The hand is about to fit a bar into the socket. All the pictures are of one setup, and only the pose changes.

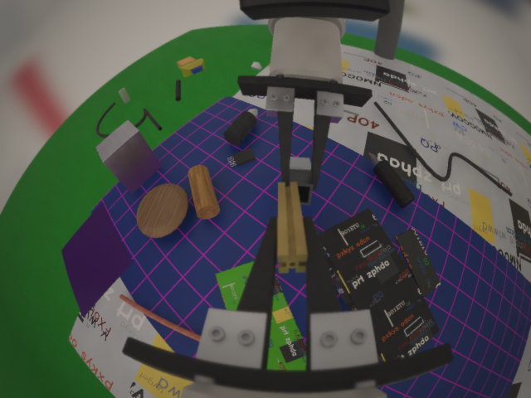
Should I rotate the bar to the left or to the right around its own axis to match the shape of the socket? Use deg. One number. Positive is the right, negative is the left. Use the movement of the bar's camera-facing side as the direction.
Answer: 6
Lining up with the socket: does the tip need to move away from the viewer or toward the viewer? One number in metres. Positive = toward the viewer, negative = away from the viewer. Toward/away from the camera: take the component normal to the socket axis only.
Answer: -0.0051
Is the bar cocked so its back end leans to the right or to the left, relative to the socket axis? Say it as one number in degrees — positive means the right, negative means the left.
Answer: 2
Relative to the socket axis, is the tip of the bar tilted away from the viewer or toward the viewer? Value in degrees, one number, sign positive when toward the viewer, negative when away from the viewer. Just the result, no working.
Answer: 4
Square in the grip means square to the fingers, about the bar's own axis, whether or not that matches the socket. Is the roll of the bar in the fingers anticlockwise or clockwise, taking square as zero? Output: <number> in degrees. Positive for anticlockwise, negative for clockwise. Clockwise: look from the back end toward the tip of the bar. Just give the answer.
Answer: 0
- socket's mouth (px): [300, 194]
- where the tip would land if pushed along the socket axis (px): [287, 186]
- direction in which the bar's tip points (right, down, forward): [0.04, -0.53, 0.84]

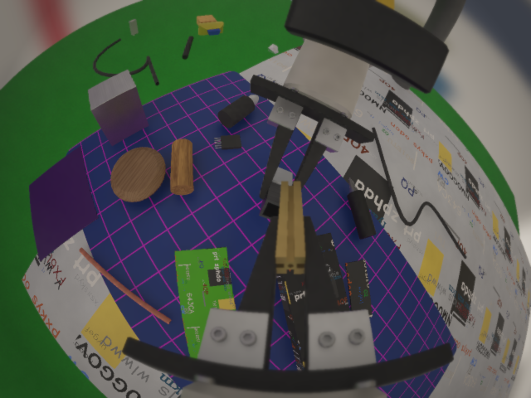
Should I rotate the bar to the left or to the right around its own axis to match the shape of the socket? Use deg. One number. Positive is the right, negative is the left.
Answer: 25
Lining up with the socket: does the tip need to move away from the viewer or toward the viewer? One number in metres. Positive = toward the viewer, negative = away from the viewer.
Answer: -0.0190
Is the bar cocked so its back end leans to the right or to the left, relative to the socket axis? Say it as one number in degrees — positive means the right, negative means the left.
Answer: 1
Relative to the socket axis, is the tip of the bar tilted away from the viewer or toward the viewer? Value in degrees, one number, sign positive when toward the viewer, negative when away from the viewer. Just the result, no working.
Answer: 0
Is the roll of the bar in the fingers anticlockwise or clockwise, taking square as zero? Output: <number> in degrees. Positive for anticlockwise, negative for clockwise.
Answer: -1
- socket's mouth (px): [273, 211]
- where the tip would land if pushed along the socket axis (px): [291, 185]
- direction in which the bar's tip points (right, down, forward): [0.09, -0.56, 0.82]

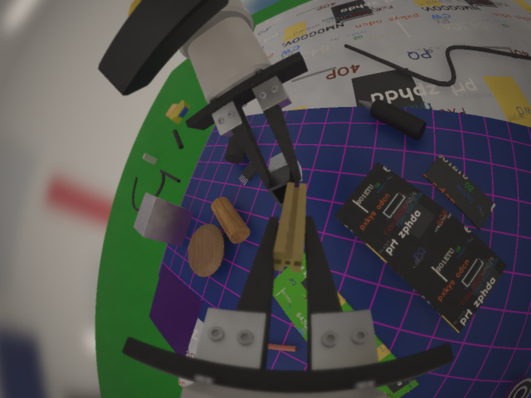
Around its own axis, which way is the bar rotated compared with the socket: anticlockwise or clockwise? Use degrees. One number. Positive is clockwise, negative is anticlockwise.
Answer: 30
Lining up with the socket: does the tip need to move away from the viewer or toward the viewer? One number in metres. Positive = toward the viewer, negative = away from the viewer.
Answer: -0.0038
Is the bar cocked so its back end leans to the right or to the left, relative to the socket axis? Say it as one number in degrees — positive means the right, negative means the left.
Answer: -4
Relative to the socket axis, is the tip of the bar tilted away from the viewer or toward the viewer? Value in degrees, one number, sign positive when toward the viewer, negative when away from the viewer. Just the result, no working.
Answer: -3
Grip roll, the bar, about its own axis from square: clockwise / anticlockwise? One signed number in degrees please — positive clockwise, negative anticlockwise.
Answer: 4
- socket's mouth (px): [284, 194]
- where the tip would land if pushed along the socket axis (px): [296, 188]
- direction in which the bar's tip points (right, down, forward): [0.17, -0.51, 0.84]

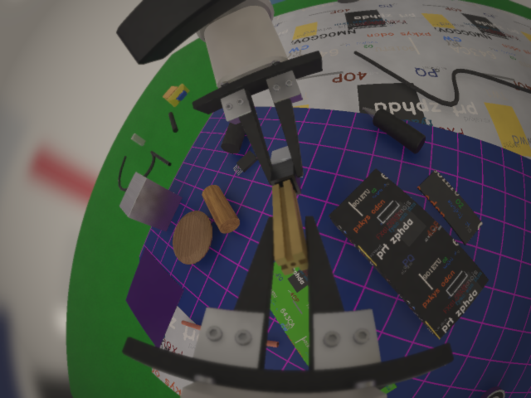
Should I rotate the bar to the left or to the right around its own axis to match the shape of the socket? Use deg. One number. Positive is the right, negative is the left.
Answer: 1
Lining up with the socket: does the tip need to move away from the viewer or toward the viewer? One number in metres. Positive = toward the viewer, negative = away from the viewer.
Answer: -0.0014
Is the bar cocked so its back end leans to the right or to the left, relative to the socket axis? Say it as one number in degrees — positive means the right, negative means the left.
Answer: 5
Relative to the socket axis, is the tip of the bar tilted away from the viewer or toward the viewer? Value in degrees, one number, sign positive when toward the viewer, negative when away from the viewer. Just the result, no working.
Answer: -2
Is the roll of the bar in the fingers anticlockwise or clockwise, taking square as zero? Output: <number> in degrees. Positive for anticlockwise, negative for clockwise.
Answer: 19
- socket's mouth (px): [286, 187]
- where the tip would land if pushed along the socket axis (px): [284, 185]
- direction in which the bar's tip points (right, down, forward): [0.00, -0.54, 0.84]

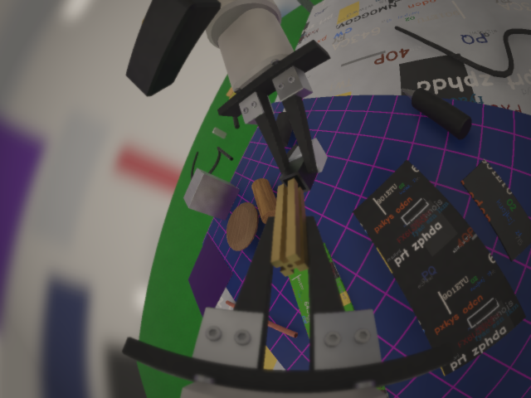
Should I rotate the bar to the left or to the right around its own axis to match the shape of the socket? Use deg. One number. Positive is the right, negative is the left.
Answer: -1
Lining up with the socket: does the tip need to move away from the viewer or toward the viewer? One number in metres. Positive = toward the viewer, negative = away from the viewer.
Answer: -0.0026
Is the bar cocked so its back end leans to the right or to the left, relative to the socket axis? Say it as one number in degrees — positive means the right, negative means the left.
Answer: 15
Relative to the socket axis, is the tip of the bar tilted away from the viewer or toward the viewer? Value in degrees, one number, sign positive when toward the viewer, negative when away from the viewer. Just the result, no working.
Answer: -13
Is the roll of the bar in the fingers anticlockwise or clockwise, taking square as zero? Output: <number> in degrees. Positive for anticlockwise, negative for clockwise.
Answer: 30
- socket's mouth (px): [294, 184]
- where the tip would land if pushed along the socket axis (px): [295, 181]
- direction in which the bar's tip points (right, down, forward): [0.09, -0.56, 0.82]

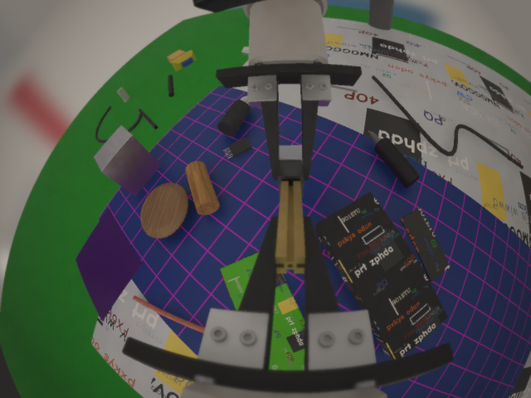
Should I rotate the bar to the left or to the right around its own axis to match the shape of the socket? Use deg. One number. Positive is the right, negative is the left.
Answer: 0
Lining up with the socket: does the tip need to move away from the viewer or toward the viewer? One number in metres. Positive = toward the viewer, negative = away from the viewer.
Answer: 0.0000
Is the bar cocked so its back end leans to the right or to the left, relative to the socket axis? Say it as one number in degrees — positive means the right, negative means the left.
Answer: 0
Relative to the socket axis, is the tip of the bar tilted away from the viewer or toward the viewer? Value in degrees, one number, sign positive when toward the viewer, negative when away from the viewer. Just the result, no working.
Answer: 0
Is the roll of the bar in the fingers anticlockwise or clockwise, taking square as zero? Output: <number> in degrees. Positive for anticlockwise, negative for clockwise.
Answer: 0
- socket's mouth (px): [290, 187]
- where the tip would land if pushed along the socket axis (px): [290, 187]
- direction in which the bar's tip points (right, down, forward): [0.09, -0.56, 0.82]

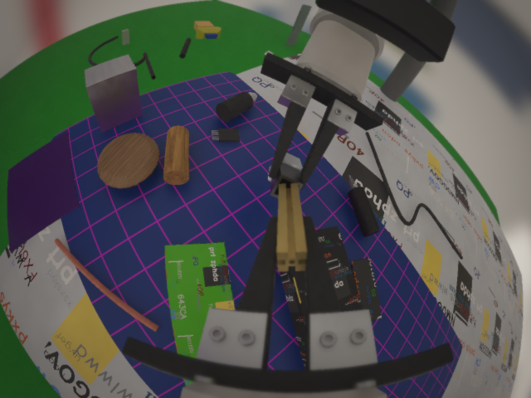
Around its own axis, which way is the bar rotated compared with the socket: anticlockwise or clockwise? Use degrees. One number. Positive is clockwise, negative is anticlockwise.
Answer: -29
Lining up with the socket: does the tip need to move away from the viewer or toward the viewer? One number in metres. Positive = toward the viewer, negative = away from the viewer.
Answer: 0.0012
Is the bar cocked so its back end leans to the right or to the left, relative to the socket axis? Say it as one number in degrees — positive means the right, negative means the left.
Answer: -1
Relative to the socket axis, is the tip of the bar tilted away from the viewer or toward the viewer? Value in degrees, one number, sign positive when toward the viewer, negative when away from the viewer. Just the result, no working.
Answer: 2
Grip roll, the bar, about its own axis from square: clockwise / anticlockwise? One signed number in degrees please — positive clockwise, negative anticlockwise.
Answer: 0
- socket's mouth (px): [286, 189]
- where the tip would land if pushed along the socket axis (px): [288, 191]
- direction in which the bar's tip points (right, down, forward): [0.06, -0.50, 0.87]

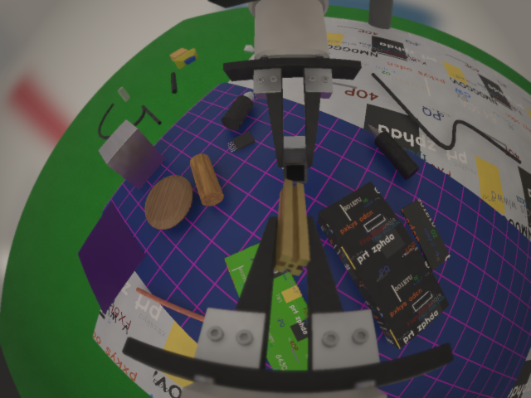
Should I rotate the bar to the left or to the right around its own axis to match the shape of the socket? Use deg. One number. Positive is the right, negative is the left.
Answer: -21
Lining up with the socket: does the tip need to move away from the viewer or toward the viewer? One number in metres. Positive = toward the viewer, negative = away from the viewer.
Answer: 0.0040
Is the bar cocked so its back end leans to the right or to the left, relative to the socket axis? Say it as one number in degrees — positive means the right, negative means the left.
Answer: 0
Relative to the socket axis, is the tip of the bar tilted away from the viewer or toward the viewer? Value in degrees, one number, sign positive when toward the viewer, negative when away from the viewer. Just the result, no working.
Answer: 0
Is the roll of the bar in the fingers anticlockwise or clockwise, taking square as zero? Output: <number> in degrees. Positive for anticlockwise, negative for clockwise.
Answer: -21
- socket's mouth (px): [295, 173]
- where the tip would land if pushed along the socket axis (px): [291, 179]
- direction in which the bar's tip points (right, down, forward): [0.09, -0.56, 0.82]
